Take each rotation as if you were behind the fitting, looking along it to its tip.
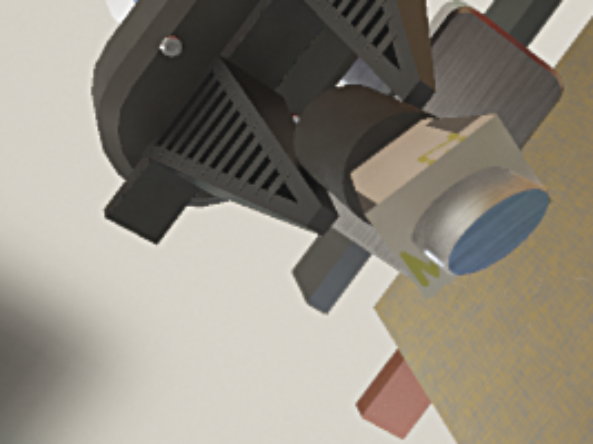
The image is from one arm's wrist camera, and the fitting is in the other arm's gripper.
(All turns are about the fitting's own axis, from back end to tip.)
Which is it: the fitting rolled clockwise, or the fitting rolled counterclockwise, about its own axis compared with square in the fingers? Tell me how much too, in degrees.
19° counterclockwise
